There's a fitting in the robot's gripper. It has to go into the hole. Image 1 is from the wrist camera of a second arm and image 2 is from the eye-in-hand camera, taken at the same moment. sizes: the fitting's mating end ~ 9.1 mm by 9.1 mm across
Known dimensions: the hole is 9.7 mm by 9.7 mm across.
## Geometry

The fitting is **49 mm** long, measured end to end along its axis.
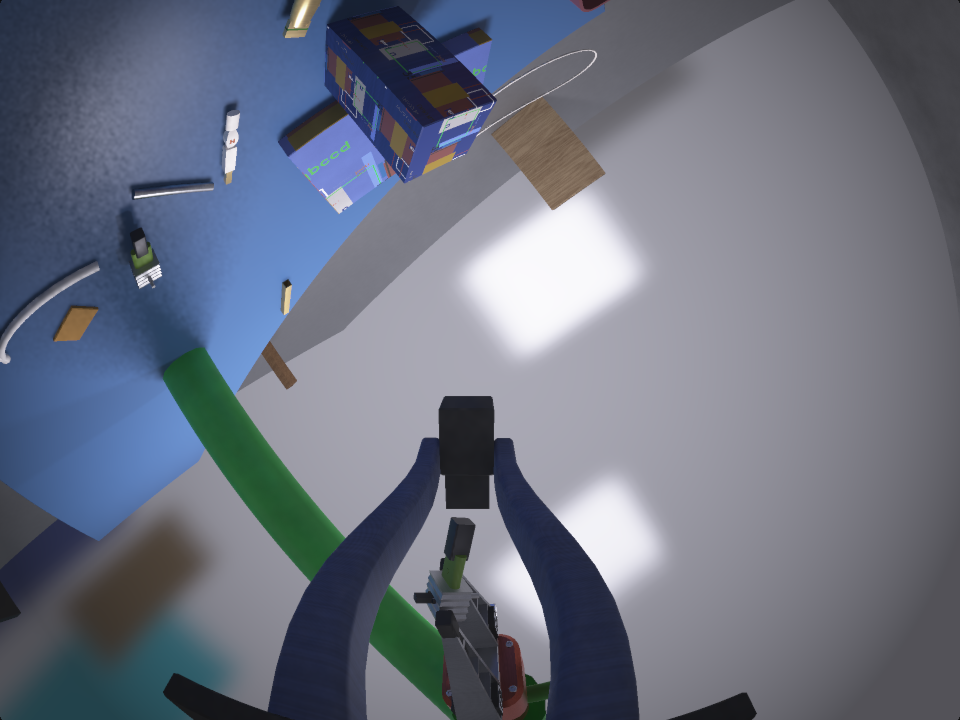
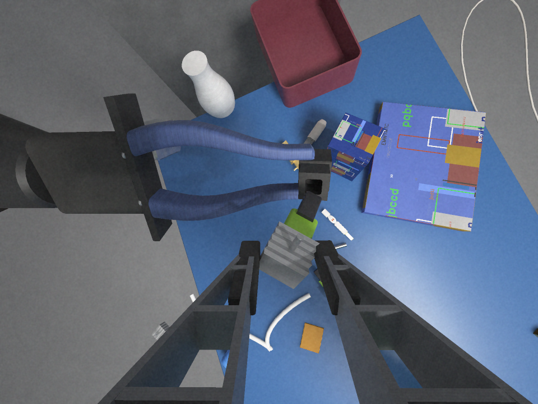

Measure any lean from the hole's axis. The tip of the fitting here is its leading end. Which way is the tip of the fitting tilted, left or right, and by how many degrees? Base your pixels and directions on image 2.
Right, 12.8 degrees
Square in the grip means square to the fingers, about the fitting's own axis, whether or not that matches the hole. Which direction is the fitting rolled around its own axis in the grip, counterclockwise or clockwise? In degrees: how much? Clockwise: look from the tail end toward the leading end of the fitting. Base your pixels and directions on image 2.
18.1 deg clockwise
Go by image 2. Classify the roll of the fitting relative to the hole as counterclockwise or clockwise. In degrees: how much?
22.8 deg clockwise
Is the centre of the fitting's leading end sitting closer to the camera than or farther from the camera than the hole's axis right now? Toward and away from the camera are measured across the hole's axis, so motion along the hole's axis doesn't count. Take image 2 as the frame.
Farther
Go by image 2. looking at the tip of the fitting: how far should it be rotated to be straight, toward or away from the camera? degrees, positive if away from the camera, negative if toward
+11.7°
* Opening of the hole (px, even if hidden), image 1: (468, 498)
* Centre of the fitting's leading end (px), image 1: (463, 521)
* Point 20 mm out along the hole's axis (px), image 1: (468, 537)
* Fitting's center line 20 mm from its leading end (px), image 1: (454, 560)
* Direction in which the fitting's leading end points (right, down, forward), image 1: [0.20, -0.98, 0.09]
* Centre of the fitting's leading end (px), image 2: (312, 199)
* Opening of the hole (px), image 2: (313, 186)
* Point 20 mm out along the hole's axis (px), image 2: (312, 203)
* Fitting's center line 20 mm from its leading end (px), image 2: (300, 224)
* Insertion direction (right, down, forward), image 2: [0.20, -0.49, 0.85]
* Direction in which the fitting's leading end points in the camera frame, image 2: [0.40, -0.62, 0.67]
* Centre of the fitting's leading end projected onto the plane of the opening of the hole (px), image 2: (312, 190)
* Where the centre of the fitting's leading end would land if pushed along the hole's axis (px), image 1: (462, 499)
